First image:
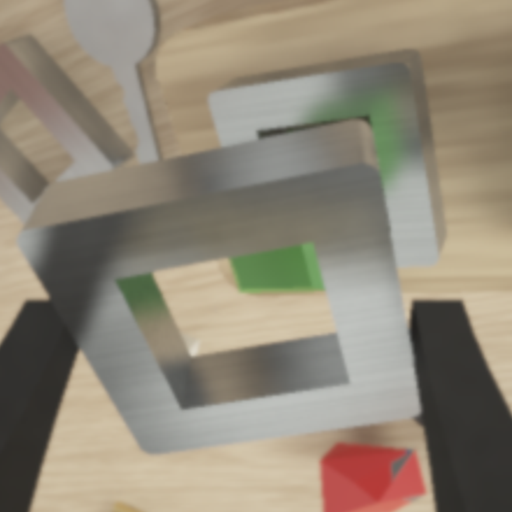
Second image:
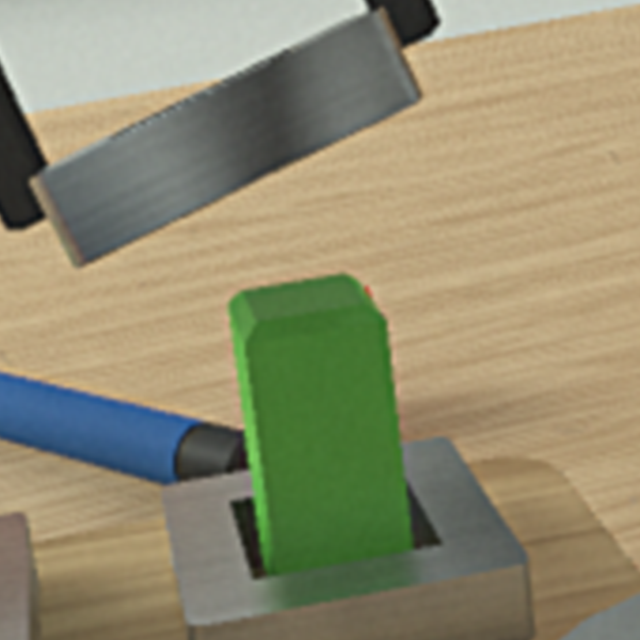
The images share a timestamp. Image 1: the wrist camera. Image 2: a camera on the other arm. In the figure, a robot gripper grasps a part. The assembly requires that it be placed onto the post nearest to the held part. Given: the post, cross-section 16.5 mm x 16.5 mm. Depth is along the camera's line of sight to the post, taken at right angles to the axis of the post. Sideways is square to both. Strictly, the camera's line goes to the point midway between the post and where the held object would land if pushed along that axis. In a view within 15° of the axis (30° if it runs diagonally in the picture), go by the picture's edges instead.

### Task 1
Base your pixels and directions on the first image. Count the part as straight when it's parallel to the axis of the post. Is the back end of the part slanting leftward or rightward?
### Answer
It slants rightward.
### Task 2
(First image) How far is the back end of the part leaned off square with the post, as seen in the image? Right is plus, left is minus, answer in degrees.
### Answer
19°
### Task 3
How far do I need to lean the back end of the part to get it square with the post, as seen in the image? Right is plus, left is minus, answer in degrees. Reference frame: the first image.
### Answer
-19°
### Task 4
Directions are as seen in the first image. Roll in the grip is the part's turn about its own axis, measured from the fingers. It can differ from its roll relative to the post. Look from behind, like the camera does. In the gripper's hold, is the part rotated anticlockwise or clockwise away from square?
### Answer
It's rotated anticlockwise by 13 degrees.
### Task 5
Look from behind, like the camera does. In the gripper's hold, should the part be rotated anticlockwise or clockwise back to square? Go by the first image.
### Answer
It should be rotated clockwise by 13 degrees.
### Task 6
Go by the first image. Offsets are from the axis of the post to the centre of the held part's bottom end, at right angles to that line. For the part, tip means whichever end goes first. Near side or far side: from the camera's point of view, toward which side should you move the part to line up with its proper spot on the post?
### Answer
Far side
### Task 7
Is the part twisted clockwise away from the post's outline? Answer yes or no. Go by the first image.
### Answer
Yes
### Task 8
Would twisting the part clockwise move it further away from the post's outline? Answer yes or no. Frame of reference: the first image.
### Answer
Yes
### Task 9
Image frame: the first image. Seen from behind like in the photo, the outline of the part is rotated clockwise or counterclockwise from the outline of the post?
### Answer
clockwise
